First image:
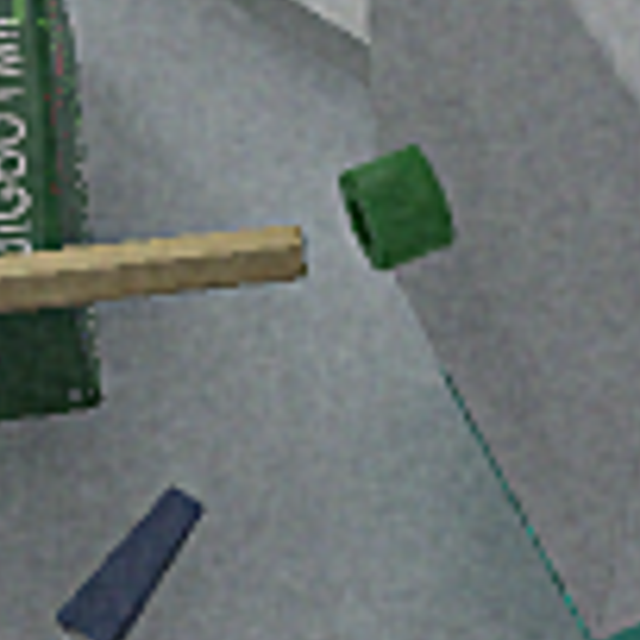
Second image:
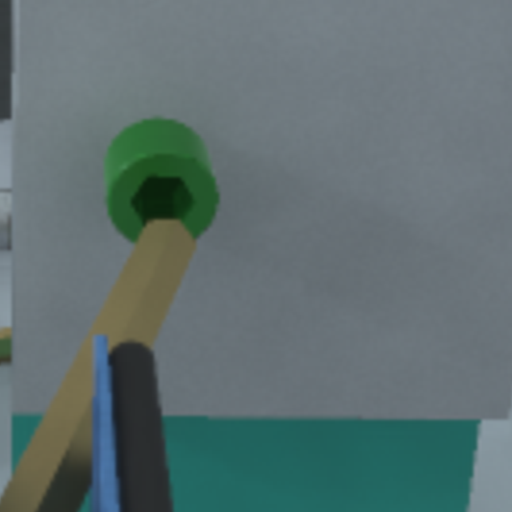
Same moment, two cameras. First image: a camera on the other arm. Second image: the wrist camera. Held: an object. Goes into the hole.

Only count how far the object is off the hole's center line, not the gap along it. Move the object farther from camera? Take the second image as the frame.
No

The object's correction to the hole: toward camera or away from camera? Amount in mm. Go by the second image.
Toward camera, 1.3 mm.

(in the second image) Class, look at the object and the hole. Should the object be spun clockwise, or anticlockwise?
clockwise

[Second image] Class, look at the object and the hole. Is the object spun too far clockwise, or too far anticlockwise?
anticlockwise

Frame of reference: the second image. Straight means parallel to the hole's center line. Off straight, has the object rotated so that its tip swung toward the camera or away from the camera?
Away from the camera

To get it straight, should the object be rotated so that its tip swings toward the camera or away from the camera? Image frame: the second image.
Toward the camera

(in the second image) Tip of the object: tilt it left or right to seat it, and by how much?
Left by 16.8°

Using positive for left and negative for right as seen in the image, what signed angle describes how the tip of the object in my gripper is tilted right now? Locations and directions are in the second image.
-16.8°

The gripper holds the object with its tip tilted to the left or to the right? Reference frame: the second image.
The tip is tilted to the right.
